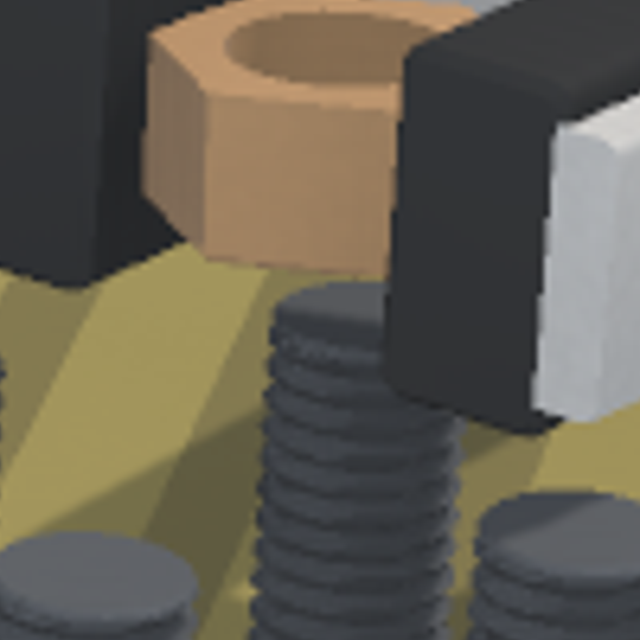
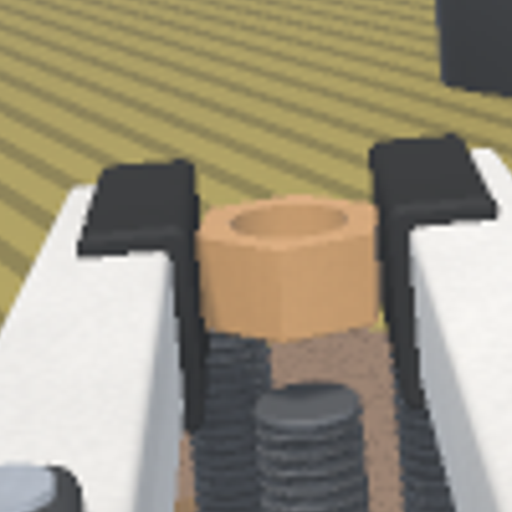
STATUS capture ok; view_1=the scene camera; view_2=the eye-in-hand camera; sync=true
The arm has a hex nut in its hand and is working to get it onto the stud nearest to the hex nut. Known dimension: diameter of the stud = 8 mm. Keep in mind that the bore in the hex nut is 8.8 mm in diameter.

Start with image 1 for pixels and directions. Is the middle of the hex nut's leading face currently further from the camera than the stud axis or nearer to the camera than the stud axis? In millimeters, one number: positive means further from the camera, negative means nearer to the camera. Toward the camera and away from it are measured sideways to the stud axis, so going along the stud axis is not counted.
-3.5
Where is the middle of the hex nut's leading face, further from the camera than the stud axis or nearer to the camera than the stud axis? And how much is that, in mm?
Nearer, 3.5 mm
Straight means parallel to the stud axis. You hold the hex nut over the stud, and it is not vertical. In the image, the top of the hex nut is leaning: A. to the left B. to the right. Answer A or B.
A
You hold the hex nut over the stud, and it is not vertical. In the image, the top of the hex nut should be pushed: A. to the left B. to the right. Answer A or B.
B
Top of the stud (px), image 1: (371, 316)
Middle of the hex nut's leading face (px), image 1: (333, 218)
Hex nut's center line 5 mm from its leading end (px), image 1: (337, 93)
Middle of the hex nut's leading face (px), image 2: (293, 311)
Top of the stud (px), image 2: (307, 400)
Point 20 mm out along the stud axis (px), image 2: (283, 126)
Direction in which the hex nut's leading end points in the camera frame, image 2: [0.05, 1.00, 0.07]
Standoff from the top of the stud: 5.3 mm
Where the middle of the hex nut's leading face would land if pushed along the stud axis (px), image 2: (299, 381)
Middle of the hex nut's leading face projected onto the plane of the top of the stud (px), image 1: (323, 347)
